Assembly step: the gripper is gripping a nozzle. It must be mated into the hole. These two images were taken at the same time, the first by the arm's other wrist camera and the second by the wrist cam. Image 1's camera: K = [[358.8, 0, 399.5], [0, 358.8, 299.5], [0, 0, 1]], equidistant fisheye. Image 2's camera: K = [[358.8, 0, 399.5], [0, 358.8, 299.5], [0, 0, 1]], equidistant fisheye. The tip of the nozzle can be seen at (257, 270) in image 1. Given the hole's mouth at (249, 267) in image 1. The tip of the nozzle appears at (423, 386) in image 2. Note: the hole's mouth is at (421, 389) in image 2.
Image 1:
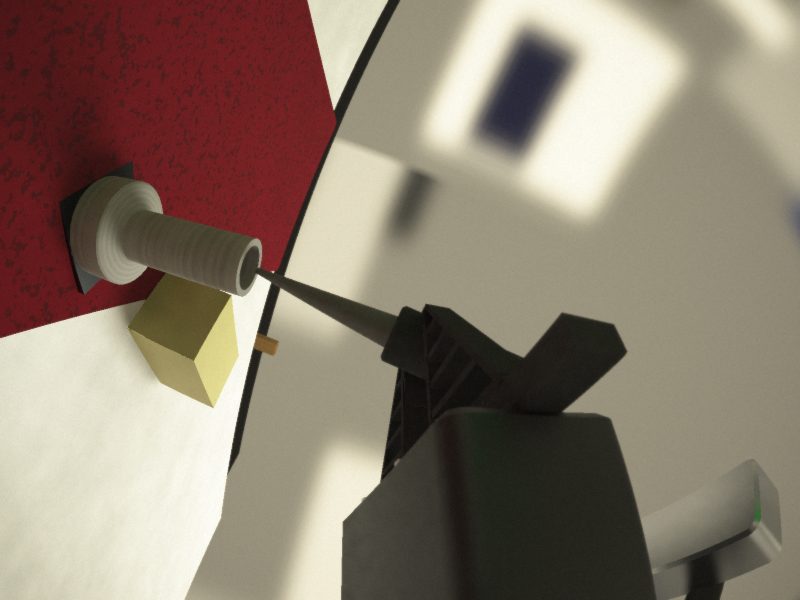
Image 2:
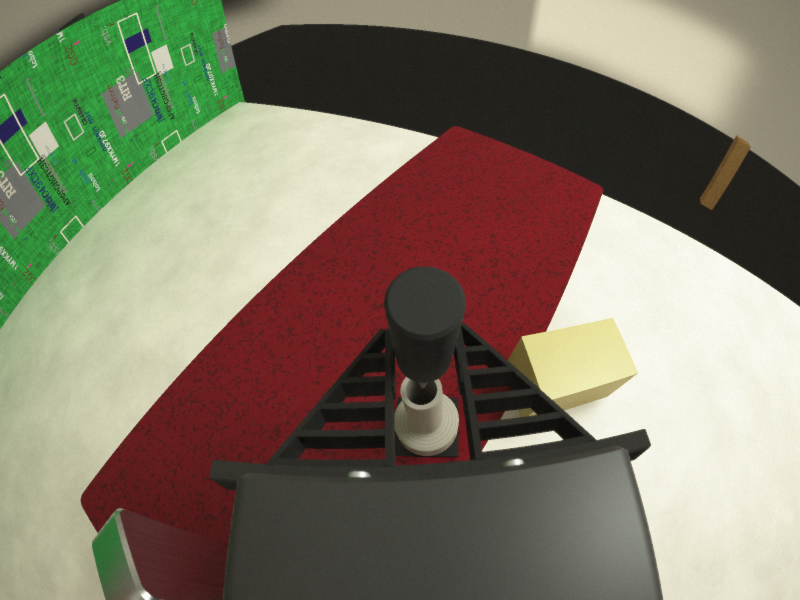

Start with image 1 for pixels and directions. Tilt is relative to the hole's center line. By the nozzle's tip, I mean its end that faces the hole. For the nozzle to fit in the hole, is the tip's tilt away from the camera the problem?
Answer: Yes

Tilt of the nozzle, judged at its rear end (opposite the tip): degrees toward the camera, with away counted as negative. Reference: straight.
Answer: 5°

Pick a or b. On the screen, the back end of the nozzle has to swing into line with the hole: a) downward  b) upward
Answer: b

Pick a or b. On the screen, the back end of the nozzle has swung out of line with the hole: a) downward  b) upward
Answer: a
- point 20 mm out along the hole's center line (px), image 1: (304, 283)
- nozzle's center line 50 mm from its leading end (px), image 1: (392, 332)
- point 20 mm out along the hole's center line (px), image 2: (418, 373)
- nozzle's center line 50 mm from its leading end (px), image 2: (423, 356)
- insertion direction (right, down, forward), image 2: [0.11, 0.57, 0.82]
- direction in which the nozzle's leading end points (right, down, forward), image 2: [0.06, 0.43, 0.90]
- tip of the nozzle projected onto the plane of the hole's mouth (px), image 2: (423, 387)
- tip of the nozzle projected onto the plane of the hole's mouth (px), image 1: (251, 268)
